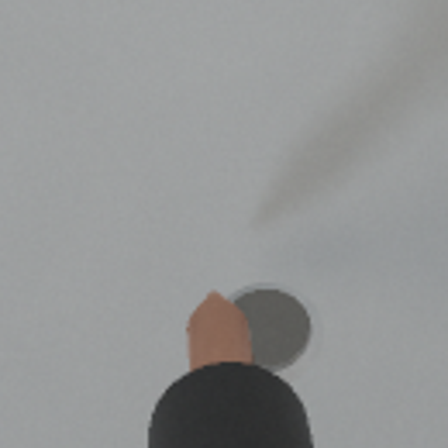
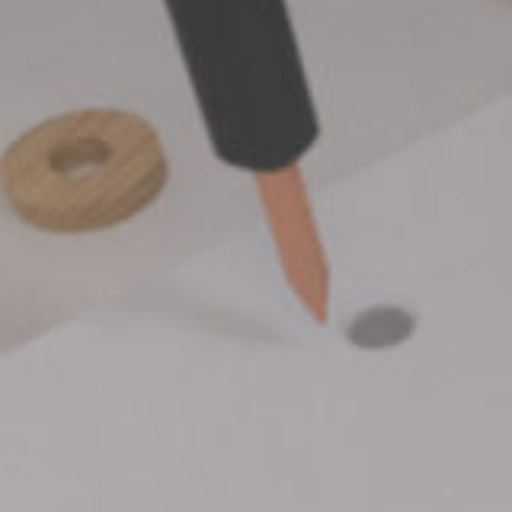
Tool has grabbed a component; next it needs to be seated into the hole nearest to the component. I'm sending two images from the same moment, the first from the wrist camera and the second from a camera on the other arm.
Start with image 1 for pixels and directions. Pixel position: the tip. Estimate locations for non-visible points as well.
(214, 294)

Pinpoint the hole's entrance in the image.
(266, 335)

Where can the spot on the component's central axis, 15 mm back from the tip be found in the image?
(222, 376)

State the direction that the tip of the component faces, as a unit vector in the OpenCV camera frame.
[-0.01, -0.34, 0.94]

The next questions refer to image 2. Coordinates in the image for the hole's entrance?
(378, 320)

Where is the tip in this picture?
(322, 322)

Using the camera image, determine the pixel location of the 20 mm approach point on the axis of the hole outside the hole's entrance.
(341, 174)

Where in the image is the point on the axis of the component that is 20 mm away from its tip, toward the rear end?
(276, 170)

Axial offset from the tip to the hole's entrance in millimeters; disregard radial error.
5.3 mm

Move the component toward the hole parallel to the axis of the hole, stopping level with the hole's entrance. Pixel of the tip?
(332, 358)

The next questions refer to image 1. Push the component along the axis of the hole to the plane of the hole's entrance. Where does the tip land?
(211, 268)

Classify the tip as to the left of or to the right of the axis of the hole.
Left

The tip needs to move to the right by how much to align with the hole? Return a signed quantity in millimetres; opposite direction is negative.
3.6

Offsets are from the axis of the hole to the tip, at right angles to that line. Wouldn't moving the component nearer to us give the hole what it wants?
No

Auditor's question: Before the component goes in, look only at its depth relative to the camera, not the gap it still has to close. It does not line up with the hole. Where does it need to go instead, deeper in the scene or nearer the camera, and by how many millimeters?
Deeper in the scene, 6.3 mm

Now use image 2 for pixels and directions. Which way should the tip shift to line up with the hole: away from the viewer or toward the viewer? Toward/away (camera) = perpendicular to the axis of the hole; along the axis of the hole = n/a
Away

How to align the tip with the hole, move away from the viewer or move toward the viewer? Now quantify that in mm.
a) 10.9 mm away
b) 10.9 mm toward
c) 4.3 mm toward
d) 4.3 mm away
d
